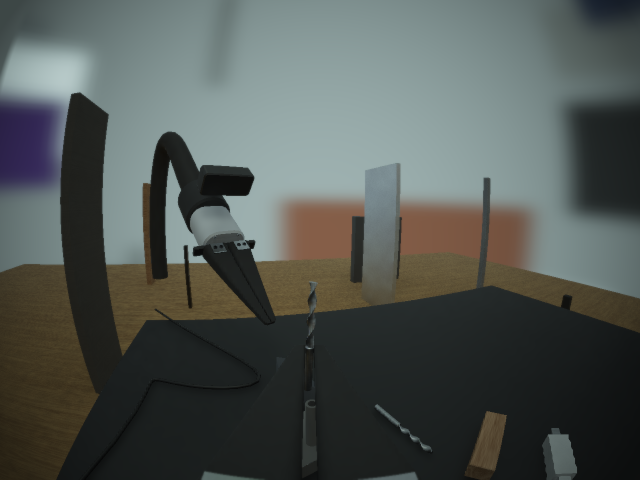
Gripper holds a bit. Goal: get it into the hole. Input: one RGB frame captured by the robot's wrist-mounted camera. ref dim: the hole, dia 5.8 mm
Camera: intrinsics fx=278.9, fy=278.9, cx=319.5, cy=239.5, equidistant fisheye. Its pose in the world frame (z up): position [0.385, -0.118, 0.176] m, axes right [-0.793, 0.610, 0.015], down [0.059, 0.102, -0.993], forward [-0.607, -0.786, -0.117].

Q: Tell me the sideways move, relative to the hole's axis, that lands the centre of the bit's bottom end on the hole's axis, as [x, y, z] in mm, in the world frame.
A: [-0.7, 3.9, 0.0]
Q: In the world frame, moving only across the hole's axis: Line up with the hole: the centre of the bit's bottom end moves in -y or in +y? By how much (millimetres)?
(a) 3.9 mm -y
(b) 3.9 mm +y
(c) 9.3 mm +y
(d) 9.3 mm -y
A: b
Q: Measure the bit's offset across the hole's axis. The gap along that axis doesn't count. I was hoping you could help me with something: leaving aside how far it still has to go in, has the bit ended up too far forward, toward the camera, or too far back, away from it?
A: back
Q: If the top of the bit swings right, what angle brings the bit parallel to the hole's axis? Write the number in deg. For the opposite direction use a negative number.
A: -2
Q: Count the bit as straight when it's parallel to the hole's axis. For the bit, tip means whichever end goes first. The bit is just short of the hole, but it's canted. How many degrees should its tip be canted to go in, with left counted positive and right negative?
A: -2°
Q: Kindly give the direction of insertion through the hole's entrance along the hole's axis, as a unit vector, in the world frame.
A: [0.00, 0.00, -1.00]
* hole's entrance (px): (312,403)
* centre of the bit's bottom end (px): (307,389)
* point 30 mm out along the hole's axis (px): (312,366)
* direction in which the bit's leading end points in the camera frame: [-0.06, 0.99, 0.12]
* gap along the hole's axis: 10.1 mm
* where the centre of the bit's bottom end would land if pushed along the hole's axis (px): (307,401)
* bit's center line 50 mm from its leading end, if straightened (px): (307,319)
